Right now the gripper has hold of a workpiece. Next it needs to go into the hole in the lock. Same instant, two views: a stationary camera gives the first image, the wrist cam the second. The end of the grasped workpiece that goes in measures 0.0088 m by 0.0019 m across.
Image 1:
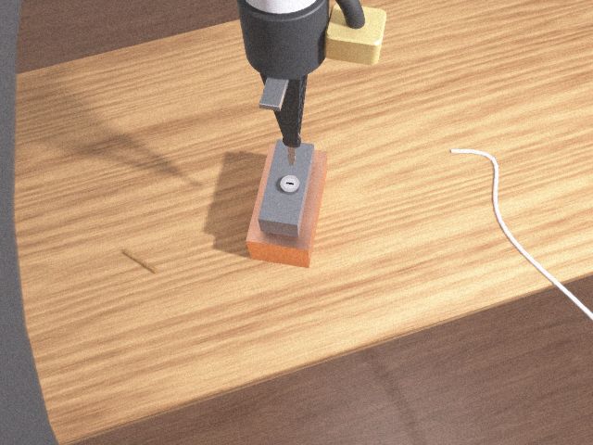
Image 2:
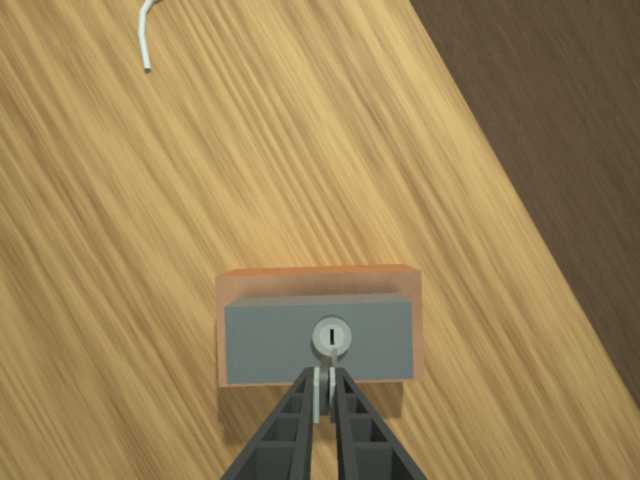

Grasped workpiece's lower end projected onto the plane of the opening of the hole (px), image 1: (292, 184)
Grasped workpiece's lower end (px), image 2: (335, 355)
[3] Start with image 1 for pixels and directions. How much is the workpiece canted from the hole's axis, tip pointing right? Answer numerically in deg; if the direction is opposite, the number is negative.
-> -5
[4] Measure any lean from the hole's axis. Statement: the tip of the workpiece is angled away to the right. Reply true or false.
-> false
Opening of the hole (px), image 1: (289, 183)
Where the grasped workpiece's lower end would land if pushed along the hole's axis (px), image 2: (333, 332)
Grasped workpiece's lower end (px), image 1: (290, 164)
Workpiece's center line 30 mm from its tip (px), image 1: (291, 147)
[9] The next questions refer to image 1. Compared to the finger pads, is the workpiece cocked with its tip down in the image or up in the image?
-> Down
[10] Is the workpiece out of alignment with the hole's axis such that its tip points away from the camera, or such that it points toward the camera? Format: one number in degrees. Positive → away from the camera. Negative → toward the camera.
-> -5
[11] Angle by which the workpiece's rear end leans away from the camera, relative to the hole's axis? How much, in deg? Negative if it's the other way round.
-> 5
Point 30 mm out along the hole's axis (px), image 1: (288, 170)
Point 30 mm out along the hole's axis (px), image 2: (333, 352)
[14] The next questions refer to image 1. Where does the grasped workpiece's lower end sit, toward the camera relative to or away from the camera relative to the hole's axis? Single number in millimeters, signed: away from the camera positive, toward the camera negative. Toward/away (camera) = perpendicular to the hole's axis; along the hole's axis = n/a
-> -1.4
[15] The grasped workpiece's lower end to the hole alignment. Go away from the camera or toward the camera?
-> Away
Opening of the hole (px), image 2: (332, 336)
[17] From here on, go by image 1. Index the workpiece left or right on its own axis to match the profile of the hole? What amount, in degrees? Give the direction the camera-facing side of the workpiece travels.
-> Right, 2°
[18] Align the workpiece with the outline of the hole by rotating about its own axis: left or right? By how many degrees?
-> Right, 2°
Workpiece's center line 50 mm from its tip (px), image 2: (323, 393)
